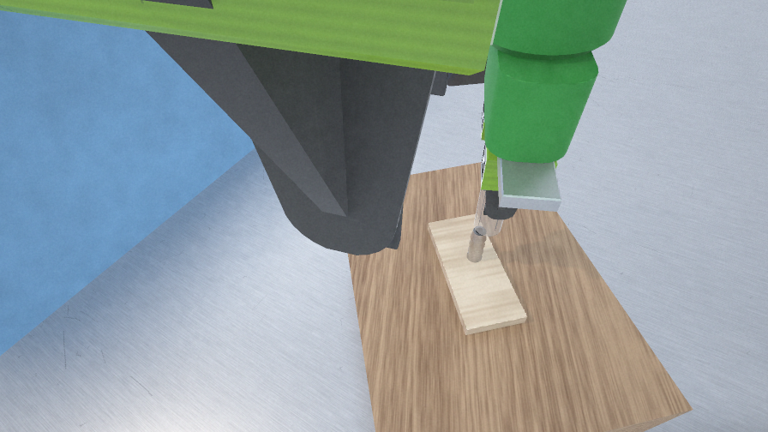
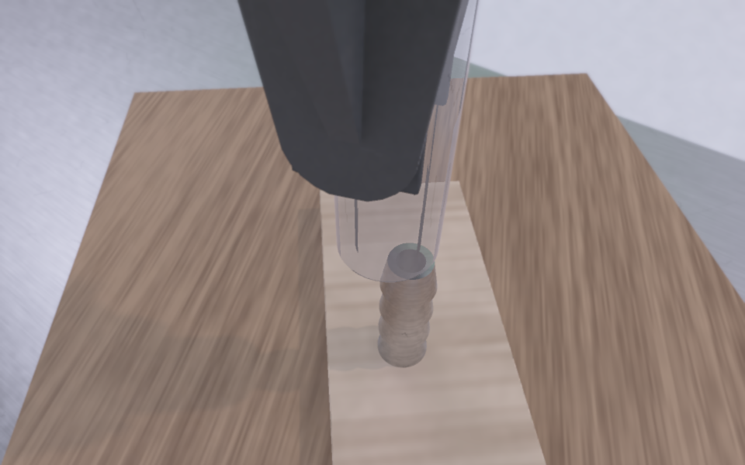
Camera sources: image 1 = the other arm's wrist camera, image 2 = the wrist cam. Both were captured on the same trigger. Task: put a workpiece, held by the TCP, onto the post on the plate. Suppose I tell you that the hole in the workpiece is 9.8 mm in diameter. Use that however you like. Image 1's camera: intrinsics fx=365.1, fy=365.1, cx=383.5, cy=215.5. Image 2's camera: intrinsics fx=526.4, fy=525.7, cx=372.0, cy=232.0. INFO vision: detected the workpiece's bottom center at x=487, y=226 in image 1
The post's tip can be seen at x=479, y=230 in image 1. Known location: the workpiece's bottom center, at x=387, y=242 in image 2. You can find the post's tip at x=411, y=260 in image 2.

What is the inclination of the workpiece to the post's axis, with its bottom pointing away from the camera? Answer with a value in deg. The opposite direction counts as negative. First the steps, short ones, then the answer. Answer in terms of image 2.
Bottom at x=387, y=242
10 mm back along its center line: x=390, y=193
If it were straight, that would be at x=390, y=193
The difference has a component of 0.0 px closer to the camera
At about 5.16 px/mm, that's 0.0 / 5.16 = 0.0 mm
Its top leans asin(0.0 / 10) = 0° that way
So: 0
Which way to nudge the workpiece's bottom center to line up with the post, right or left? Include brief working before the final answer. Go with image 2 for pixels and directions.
Bottom at x=387, y=242, post at x=411, y=260
Gap along the axis ≈ 3.9 mm
Pushed straight on, it lands at x=387, y=259
Its miss has a component of 24.1 px left
Scale that way ≈ 6.51 px/mm
Offset = 24.1 / 6.51 = 3.7 mm
So: Right
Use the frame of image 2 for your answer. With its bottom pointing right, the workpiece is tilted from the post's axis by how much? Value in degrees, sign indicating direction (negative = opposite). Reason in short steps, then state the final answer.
Bottom at x=387, y=242
10 mm back along its center line: x=390, y=193
If it were straight, that would be at x=390, y=193
The difference has a component of 0.0 px left
At about 7.44 px/mm, that's 0.0 / 7.44 = 0.0 mm
Its top leans asin(0.0 / 10) = 0° that way
So: 0
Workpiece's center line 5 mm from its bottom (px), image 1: x=488, y=220
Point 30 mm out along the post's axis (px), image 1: x=487, y=194
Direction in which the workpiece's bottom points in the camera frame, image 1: [0.06, 0.66, 0.75]
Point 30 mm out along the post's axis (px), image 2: x=429, y=91
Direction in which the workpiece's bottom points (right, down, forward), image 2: [-0.01, 0.67, 0.74]
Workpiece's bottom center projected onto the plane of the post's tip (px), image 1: x=486, y=230
